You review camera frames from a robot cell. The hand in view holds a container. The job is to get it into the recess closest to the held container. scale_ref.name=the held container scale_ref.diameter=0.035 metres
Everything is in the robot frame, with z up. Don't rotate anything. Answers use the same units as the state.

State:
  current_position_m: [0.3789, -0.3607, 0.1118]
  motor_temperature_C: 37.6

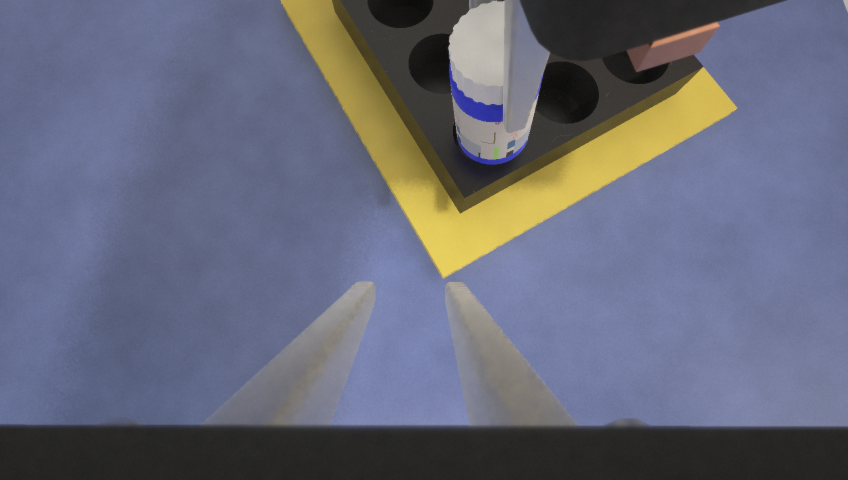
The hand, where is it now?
[0.3789, -0.3607, 0.1118]

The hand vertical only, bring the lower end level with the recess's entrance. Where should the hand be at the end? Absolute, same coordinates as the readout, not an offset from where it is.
[0.3789, -0.3607, 0.1062]
